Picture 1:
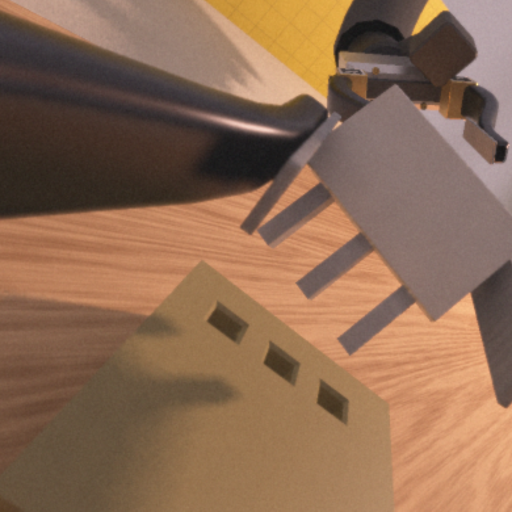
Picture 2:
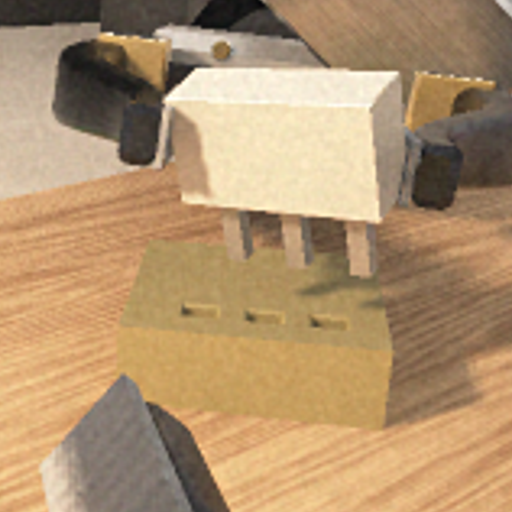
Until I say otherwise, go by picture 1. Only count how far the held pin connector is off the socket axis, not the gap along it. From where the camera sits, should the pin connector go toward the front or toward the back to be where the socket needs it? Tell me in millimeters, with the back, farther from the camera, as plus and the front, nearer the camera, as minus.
-0.9 mm

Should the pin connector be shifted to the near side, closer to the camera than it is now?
Yes

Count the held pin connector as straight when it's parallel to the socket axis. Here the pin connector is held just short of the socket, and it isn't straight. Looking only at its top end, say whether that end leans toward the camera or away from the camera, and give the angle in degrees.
Away from the camera, 16°

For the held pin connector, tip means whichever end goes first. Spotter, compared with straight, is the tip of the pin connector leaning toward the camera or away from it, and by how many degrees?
Toward the camera, 16°

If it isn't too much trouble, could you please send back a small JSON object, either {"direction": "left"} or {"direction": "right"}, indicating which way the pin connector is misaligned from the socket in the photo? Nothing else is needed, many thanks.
{"direction": "left"}

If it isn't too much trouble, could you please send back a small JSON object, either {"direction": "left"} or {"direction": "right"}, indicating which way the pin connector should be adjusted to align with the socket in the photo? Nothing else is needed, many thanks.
{"direction": "right"}

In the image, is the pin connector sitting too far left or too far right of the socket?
Left

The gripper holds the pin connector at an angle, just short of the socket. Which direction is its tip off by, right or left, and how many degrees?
Left, 8 degrees
